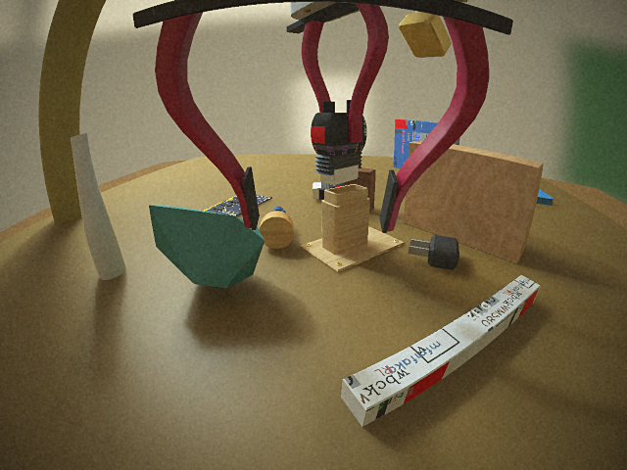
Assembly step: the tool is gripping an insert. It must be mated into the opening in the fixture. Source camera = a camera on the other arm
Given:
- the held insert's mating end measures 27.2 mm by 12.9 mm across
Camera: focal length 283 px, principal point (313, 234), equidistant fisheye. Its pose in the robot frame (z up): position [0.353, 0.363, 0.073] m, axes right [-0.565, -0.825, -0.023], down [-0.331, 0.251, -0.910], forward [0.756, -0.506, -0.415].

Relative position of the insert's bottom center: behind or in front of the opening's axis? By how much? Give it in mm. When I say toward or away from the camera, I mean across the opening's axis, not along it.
Unclear from this view: somewhere between 7.0 mm in front and 6.0 mm behind. A closer look or another angle would help.

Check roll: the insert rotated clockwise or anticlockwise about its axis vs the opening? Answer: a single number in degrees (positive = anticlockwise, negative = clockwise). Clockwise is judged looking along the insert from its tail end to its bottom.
11

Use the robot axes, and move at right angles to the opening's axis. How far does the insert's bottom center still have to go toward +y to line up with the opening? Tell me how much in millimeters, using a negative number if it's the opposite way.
-6.6

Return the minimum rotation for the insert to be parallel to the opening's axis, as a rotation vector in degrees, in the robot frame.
[0, 0, 0]

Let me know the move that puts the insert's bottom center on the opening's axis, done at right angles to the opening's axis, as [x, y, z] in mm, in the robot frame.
[0.2, -6.6, 0.0]

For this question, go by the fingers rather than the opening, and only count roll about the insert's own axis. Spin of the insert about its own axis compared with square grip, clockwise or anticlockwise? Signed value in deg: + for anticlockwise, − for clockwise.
11

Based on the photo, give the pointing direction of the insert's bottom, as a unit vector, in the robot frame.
[0.00, 0.00, -1.00]

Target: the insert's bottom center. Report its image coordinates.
(339, 180)

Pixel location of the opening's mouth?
(346, 188)

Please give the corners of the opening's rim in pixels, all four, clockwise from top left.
(326, 189), (354, 184), (365, 187), (337, 193)

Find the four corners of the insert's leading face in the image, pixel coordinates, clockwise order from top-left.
(321, 182), (344, 176), (357, 178), (334, 185)

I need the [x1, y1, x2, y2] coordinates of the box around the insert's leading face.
[321, 176, 357, 185]

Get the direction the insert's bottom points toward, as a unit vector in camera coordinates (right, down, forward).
[0.02, 0.91, 0.41]

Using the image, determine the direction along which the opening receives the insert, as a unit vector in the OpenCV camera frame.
[0.02, 0.91, 0.41]

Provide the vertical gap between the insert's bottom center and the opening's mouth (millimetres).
7.5 mm

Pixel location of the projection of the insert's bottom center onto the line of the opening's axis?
(346, 179)

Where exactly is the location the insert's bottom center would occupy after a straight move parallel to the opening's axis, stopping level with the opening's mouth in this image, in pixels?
(339, 190)
